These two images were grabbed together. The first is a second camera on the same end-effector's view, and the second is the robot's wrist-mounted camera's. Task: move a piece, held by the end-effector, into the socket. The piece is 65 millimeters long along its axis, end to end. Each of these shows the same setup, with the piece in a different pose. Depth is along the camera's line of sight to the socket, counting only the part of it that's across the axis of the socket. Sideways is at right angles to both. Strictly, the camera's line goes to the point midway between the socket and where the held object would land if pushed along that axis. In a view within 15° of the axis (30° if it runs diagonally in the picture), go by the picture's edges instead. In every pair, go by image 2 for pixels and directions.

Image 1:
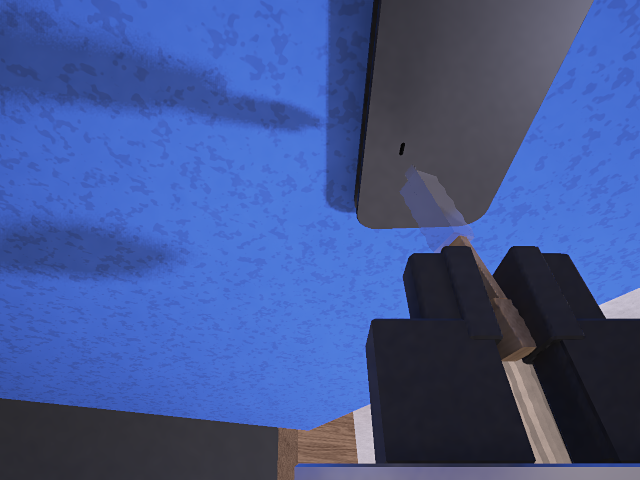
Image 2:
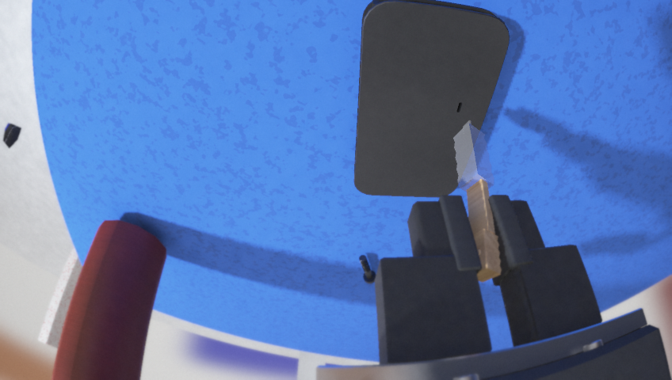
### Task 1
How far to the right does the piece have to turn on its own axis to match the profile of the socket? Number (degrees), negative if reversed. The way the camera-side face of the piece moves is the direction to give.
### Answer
-26
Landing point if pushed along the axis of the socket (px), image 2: (459, 107)

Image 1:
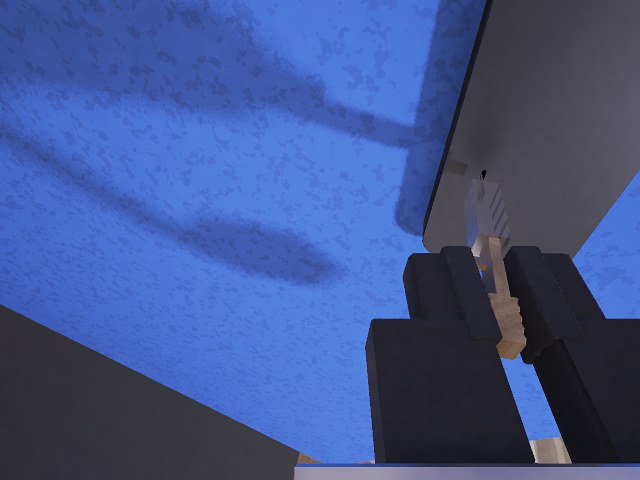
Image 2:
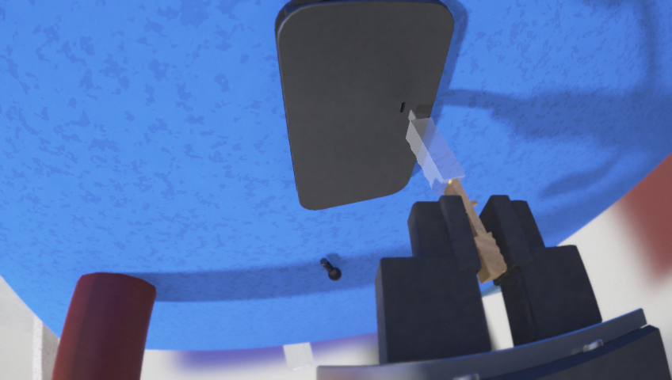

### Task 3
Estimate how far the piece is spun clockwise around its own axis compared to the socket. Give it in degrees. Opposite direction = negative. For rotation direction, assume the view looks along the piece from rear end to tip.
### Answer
0
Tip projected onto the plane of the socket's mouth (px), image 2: (406, 108)

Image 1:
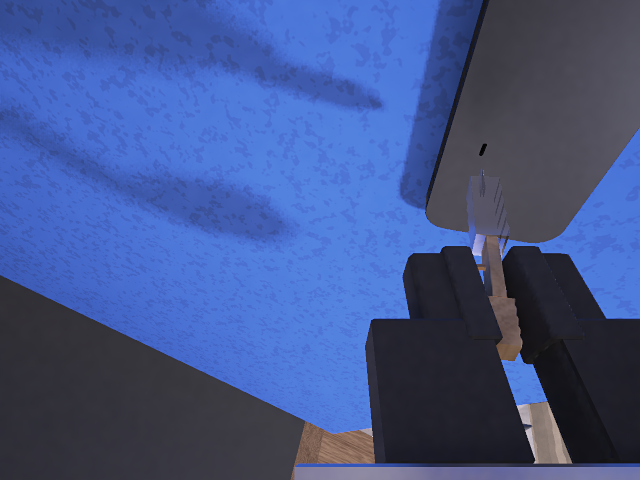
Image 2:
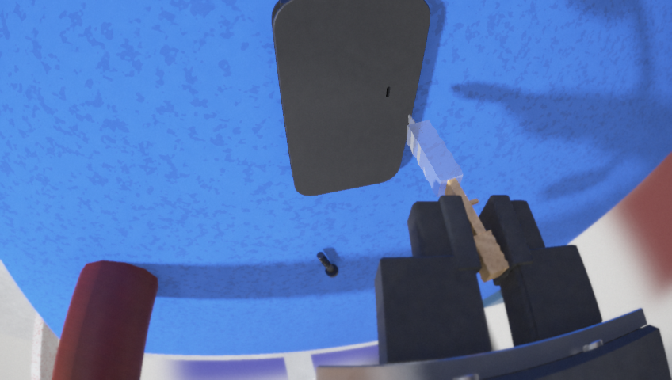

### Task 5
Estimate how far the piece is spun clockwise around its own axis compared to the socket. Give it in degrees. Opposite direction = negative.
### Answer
-9
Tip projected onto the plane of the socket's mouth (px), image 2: (392, 93)

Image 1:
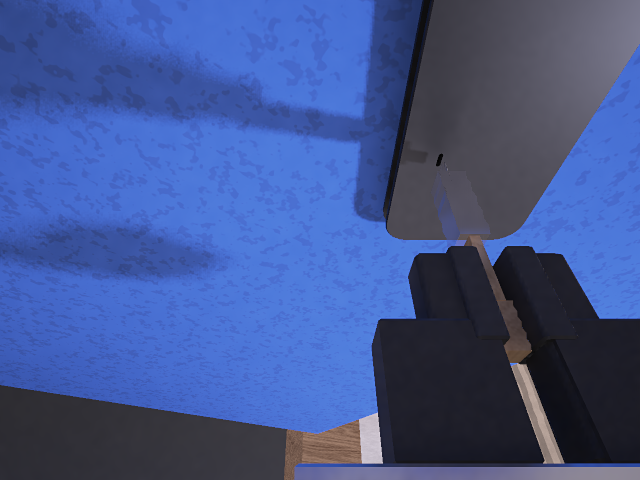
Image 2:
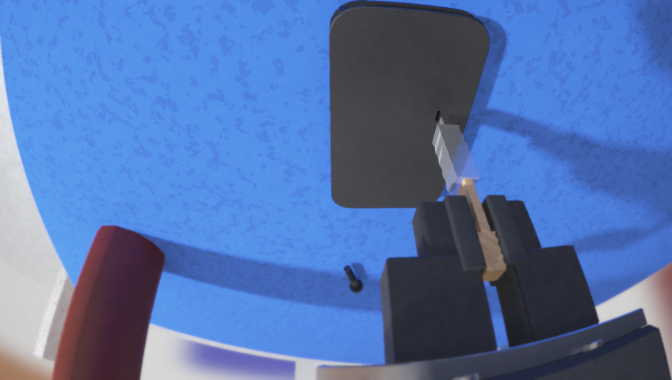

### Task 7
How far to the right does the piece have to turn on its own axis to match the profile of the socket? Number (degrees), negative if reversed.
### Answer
0
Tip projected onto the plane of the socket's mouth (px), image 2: (437, 116)

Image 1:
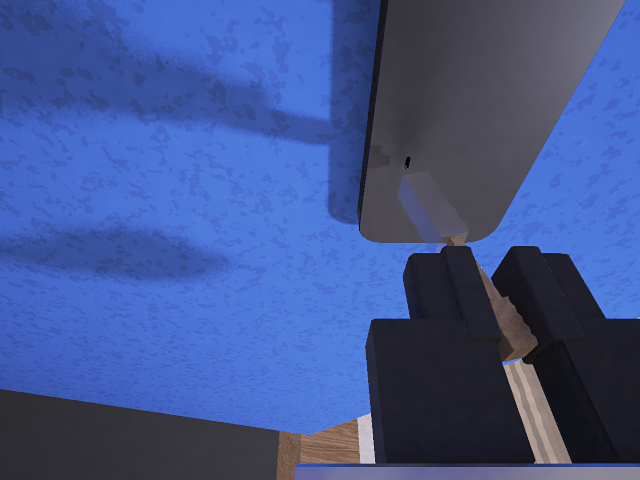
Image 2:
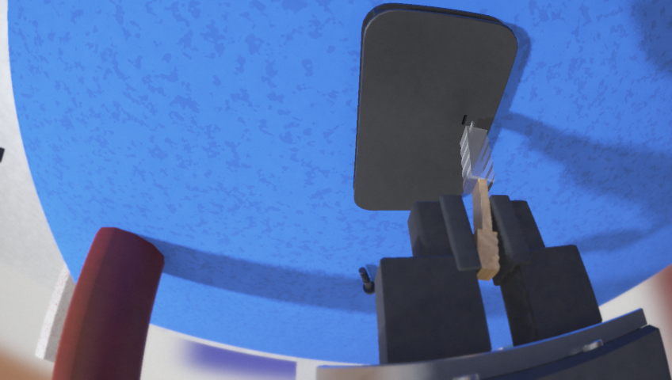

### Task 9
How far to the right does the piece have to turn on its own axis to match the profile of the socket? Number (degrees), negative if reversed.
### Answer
0
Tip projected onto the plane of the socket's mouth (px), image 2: (468, 120)
